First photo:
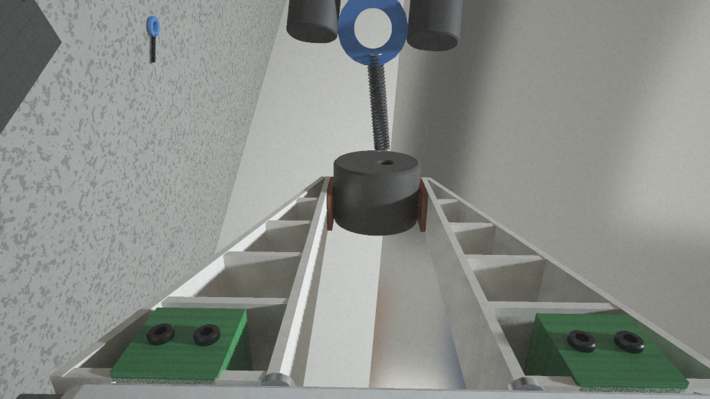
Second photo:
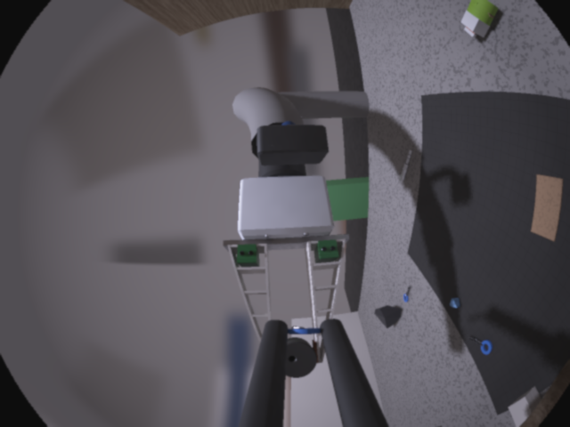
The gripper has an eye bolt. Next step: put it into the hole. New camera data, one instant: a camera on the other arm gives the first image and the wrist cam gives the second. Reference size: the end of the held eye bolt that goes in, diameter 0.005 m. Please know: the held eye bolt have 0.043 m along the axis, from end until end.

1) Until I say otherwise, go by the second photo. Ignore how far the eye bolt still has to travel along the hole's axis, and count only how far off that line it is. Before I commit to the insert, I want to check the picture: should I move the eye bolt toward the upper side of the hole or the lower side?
Move it toward the lower side in the picture.
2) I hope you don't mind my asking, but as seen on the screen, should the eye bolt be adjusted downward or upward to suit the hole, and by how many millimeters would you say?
Downward, 26.9 mm
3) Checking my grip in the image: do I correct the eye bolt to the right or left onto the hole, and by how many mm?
Left, 0.8 mm
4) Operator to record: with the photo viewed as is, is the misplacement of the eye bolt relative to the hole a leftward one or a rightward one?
Rightward
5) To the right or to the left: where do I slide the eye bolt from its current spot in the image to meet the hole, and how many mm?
To the left, 0.8 mm
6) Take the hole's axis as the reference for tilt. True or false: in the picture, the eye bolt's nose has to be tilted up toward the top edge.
True
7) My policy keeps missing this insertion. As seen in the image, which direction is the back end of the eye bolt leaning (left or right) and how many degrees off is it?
Right, 6 degrees
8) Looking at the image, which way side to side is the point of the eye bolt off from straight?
Left
